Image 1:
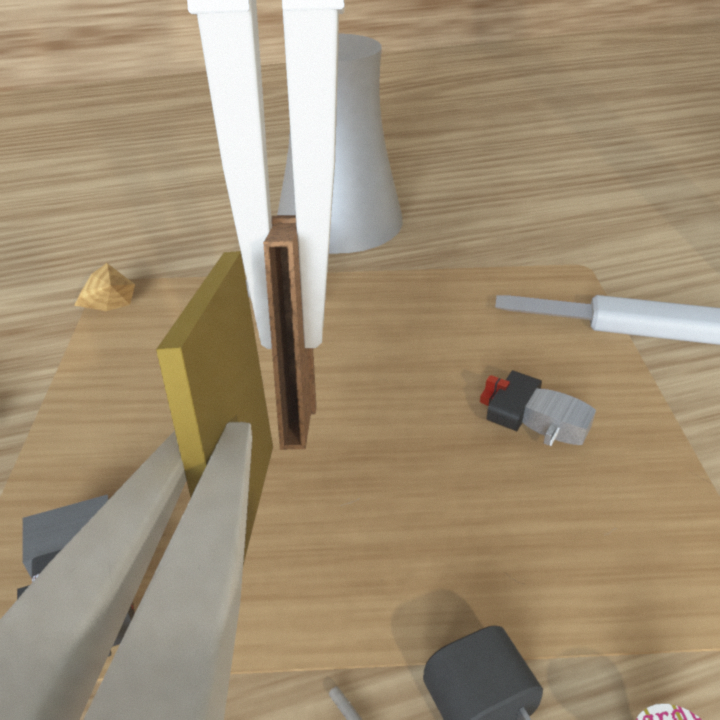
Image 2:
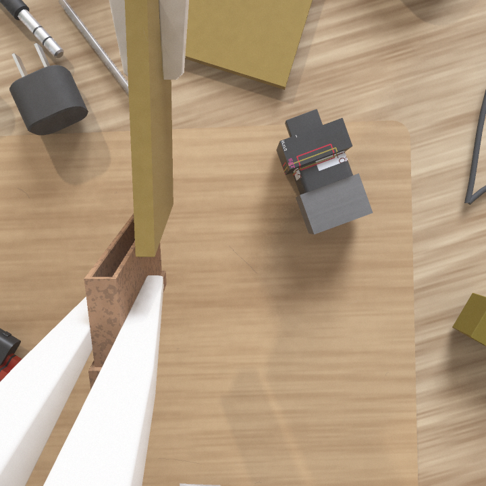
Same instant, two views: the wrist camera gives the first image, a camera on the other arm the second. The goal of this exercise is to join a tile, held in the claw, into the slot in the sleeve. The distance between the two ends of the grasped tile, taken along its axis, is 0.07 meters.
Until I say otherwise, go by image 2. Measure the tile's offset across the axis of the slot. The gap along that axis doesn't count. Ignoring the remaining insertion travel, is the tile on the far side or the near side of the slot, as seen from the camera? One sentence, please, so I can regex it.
It is on the near side.
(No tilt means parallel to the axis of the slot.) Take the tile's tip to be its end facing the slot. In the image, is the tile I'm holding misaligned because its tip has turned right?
No
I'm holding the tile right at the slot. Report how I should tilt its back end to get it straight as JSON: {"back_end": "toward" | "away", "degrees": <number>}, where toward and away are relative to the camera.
{"back_end": "toward", "degrees": 3}
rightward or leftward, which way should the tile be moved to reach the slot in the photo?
leftward
